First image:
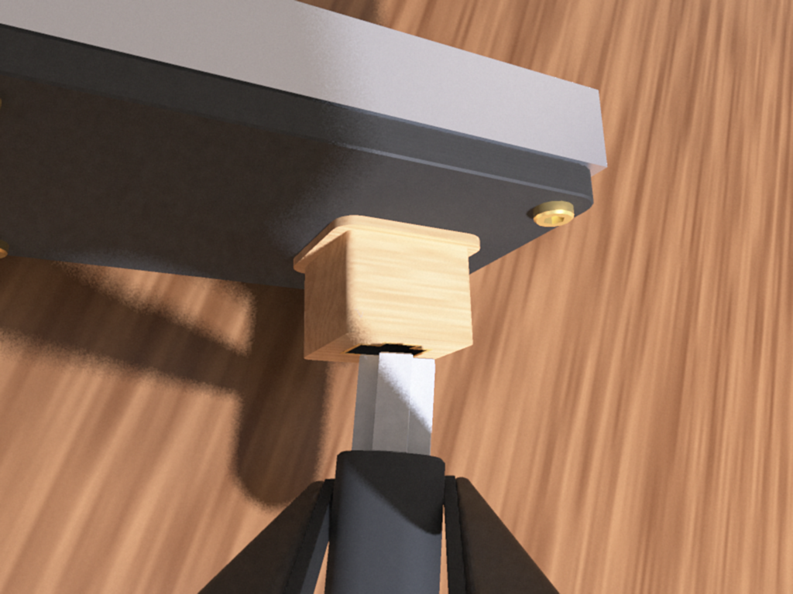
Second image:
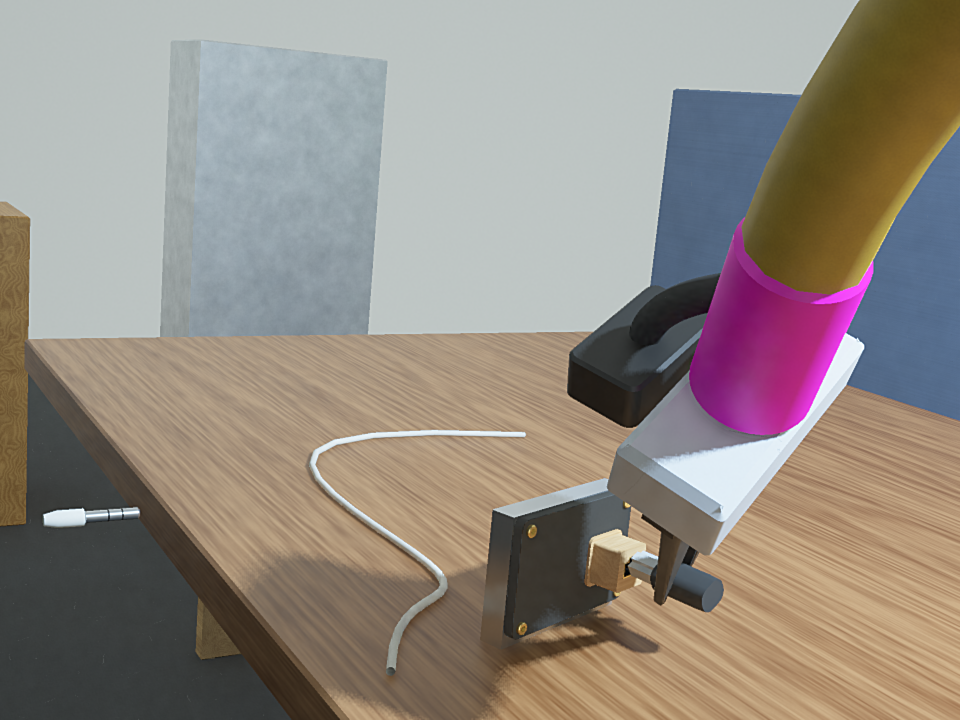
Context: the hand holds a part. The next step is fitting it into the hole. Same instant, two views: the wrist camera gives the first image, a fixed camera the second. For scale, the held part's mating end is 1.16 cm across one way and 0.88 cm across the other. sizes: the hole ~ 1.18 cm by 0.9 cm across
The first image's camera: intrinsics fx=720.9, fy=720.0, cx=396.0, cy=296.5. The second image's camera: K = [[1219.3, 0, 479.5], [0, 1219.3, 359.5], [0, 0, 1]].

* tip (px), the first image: [398, 361]
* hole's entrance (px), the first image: [385, 351]
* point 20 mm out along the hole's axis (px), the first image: [388, 477]
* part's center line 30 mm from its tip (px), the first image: [384, 561]
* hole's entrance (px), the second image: [631, 568]
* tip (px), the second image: [636, 562]
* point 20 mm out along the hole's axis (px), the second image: [666, 581]
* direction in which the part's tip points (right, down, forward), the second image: [-0.67, -0.21, 0.71]
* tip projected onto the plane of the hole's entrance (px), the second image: [632, 561]
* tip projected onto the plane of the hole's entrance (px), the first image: [397, 347]
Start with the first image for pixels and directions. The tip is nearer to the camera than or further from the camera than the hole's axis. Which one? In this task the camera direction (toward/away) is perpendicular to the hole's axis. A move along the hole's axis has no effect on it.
nearer
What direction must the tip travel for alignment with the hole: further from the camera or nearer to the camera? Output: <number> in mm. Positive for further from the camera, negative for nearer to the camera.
2.6
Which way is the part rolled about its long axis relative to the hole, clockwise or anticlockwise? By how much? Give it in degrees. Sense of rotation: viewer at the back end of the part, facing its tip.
anticlockwise, 29.8°
